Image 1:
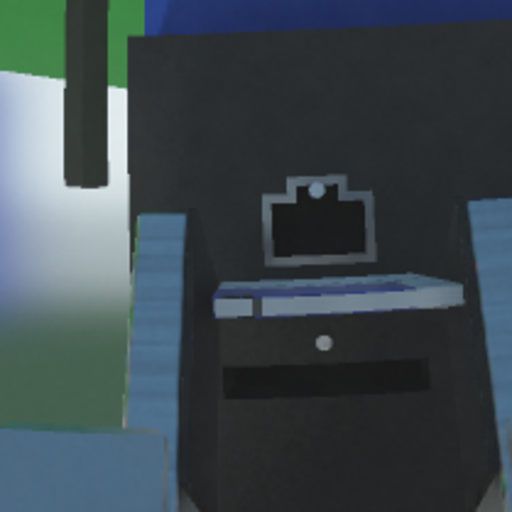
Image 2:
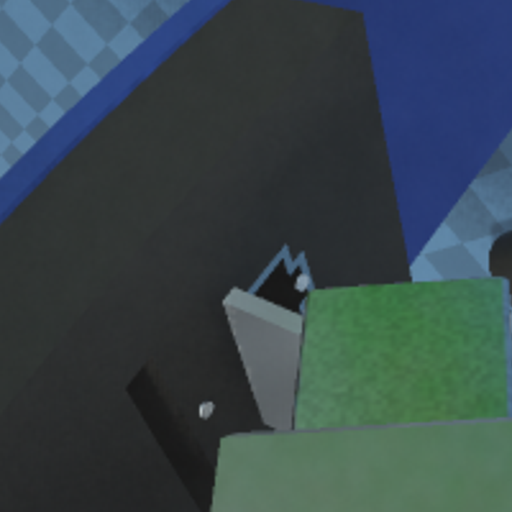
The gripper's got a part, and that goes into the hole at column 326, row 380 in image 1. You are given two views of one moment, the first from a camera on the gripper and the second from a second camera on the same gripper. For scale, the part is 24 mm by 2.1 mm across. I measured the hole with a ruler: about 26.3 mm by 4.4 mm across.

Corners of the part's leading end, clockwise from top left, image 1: [222, 282], [411, 273], [412, 289], [223, 298]
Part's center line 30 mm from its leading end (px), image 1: [338, 302]
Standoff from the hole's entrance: 1 mm
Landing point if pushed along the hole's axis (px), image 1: [317, 286]
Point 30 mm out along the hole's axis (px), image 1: [324, 426]
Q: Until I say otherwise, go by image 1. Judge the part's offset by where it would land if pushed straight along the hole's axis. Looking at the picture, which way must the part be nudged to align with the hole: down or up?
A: Down
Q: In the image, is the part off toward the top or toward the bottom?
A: Top
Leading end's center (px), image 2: [248, 360]
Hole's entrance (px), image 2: [179, 443]
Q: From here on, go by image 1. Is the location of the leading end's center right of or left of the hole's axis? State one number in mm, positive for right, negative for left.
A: -1
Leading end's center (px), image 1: [317, 286]
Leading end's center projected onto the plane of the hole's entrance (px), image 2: [240, 356]
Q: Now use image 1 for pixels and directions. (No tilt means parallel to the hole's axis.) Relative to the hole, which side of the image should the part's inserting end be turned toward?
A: Right
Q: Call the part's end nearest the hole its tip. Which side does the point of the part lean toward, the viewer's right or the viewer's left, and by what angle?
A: The viewer's left, 4.6°
